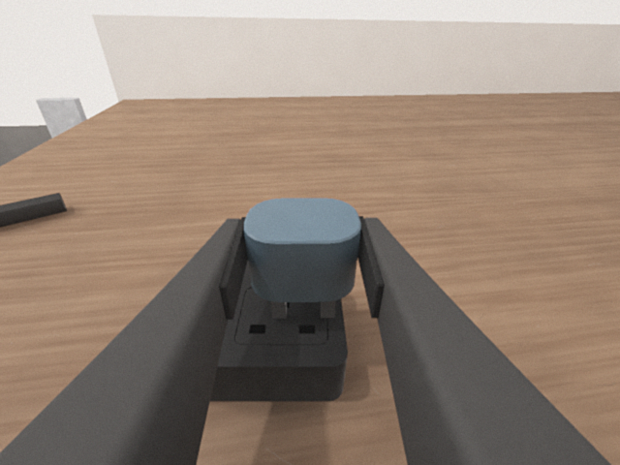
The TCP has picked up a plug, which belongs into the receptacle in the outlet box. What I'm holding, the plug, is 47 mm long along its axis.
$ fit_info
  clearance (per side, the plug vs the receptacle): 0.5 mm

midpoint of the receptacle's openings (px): [283, 312]
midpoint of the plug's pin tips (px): [303, 300]
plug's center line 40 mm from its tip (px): [302, 231]
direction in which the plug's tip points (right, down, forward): [0.00, 0.83, 0.55]
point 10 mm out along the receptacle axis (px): [282, 297]
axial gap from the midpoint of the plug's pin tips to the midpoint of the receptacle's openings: 1 mm
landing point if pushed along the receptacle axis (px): [303, 302]
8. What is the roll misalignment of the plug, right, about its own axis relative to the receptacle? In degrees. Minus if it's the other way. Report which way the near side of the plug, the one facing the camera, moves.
0
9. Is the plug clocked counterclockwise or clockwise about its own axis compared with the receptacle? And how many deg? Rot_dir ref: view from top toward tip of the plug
0 degrees
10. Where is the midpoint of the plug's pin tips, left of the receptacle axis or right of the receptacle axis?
right
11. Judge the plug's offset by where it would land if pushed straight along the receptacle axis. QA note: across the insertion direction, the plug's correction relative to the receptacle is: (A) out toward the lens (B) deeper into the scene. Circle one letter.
A
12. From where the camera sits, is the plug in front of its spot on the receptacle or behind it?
behind
